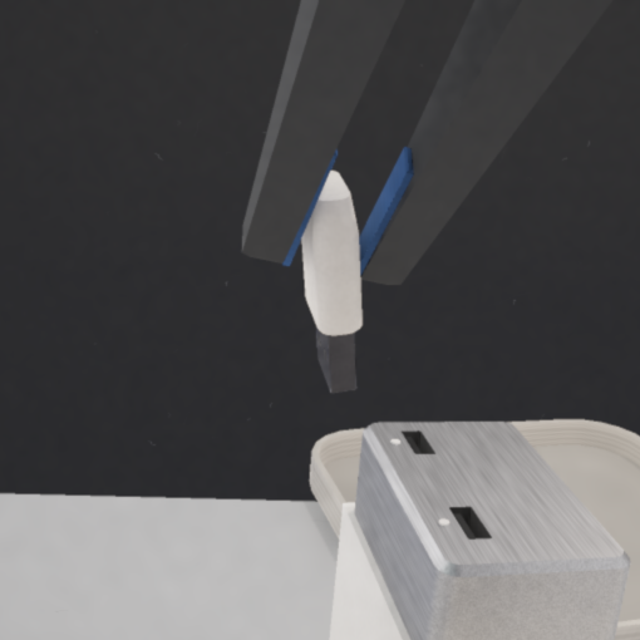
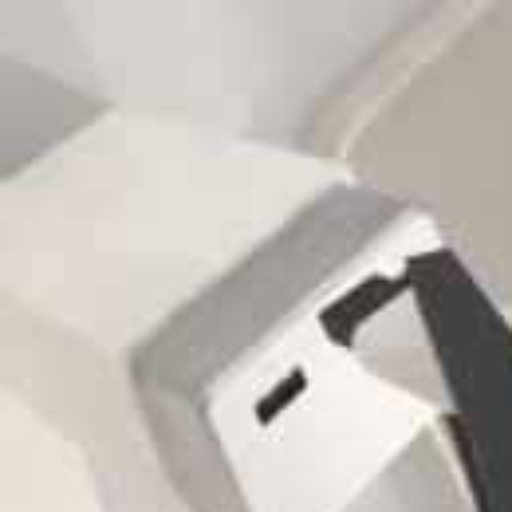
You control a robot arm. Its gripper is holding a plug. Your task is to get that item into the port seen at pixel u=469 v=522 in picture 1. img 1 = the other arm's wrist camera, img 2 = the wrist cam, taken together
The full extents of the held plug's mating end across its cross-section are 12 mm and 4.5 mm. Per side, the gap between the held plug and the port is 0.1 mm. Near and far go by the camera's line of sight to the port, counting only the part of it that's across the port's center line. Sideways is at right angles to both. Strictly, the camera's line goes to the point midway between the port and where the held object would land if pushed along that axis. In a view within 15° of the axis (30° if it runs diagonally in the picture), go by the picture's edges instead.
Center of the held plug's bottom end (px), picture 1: [336, 374]
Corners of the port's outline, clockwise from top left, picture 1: [448, 507], [471, 506], [492, 538], [468, 539]
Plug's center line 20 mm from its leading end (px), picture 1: [331, 269]
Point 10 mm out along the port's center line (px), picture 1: [477, 474]
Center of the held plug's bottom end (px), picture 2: [351, 305]
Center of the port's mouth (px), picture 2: [281, 395]
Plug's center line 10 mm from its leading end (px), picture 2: [390, 322]
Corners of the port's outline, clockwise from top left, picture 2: [252, 406], [299, 363], [309, 385], [262, 429]
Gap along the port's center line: 29 mm
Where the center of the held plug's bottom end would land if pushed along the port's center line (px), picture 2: [227, 256]
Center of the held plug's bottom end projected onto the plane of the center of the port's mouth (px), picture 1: [323, 525]

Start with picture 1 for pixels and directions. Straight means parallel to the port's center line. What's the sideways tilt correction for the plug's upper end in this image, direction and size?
Right, 6°

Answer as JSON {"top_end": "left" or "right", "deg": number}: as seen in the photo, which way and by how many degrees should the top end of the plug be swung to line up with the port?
{"top_end": "right", "deg": 6}

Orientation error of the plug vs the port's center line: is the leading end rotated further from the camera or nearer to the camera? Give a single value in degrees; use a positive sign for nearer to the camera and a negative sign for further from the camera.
-12

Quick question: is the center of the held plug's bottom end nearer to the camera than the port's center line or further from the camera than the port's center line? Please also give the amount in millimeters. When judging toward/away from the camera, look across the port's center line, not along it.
8 mm nearer

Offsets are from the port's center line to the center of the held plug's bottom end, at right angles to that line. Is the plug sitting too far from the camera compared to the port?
No

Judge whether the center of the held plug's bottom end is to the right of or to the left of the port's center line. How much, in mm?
27 mm left

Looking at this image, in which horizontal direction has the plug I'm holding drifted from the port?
To the left.

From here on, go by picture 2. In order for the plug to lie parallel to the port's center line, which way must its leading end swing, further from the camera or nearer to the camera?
Nearer

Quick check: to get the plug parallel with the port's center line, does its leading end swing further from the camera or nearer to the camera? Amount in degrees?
13 degrees nearer
